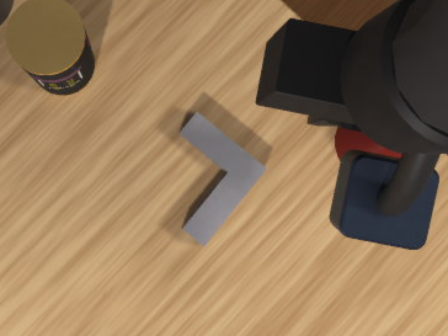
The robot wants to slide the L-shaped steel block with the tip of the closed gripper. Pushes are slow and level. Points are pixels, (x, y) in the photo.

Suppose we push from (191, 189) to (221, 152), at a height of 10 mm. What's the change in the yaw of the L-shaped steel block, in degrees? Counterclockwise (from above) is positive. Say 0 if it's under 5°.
-11
